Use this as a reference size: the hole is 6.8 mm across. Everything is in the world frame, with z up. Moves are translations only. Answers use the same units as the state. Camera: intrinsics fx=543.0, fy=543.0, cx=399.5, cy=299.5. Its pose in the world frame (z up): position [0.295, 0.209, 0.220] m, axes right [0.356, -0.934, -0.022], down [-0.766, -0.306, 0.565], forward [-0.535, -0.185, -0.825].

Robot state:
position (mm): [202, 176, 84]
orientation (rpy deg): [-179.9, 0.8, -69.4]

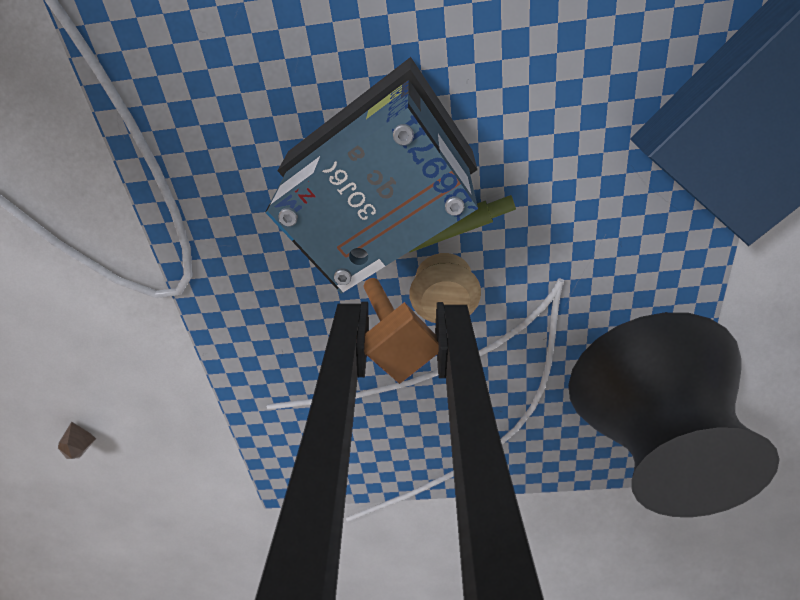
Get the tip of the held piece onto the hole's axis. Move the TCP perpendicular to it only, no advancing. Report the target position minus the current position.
[3, 7, 0]
